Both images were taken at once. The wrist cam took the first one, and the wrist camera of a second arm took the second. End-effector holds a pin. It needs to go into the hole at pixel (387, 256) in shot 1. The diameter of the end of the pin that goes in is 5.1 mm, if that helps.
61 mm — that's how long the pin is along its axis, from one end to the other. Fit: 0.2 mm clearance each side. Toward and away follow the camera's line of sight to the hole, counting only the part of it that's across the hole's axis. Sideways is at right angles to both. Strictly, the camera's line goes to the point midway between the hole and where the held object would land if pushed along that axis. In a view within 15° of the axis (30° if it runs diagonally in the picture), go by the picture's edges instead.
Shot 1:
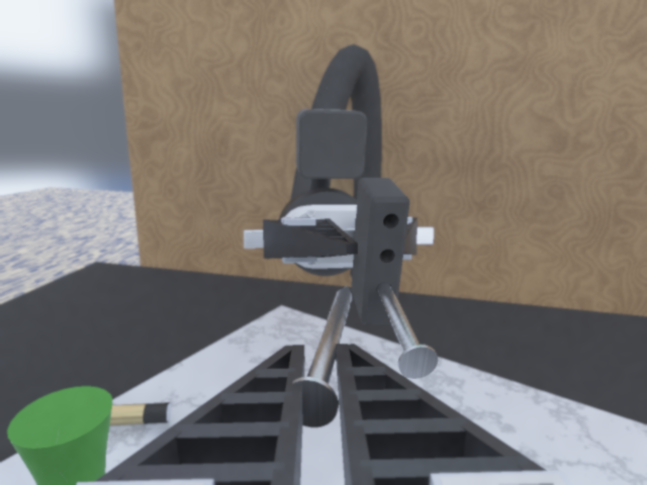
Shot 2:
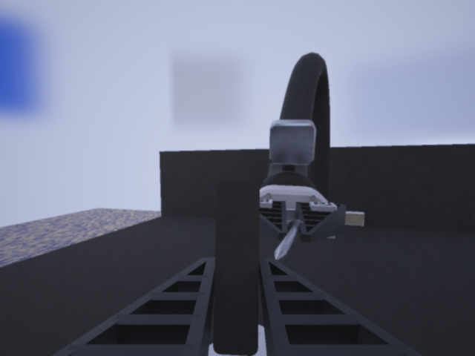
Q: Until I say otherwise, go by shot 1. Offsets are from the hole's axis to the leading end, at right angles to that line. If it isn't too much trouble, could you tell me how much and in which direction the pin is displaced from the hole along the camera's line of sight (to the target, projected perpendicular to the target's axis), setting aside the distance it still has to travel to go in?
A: 1.2 mm away from the camera
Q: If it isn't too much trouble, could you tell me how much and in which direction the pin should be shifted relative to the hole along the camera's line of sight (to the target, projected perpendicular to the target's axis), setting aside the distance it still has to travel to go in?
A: 1.2 mm toward the camera
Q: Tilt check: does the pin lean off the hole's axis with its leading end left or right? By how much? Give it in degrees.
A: right, 11°
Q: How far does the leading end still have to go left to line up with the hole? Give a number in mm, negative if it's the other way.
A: -17.2
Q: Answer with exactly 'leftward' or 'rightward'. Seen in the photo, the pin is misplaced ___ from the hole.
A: leftward
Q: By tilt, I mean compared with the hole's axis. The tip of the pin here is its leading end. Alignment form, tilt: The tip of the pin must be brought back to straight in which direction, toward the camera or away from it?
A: The tip must be brought back 14° toward the camera.
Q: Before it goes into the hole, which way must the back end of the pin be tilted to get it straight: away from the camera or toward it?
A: The back end must be tilted 14° away from the camera.
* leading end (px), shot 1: (347, 287)
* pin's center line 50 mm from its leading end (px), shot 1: (320, 371)
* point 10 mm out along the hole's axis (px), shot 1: (394, 269)
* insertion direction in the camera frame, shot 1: [-0.10, -0.42, 0.90]
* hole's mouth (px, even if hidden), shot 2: (239, 241)
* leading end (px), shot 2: (276, 260)
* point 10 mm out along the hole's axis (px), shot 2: (240, 238)
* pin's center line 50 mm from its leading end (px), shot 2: (293, 232)
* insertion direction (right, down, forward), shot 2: [-0.05, -0.08, -1.00]
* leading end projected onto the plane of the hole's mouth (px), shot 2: (277, 263)
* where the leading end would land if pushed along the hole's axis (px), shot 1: (344, 277)
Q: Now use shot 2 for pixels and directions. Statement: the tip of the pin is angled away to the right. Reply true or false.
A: false
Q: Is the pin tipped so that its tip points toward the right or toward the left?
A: Its tip points toward the left.
